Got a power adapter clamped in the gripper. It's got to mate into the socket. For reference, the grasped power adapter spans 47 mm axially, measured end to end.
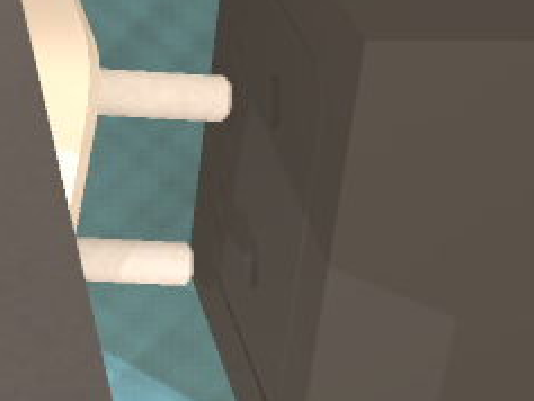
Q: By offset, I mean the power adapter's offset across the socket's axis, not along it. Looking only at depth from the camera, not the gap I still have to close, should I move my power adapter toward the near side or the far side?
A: Toward the far side.

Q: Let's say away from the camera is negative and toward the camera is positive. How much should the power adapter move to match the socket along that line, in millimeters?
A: -9.7 mm

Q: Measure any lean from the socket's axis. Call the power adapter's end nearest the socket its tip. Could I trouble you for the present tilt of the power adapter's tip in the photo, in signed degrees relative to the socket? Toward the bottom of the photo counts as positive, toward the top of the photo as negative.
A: +3°

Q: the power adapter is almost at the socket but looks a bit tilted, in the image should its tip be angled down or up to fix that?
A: its tip should be angled up.

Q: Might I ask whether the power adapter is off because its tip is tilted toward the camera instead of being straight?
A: No

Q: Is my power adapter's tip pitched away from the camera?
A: Yes.
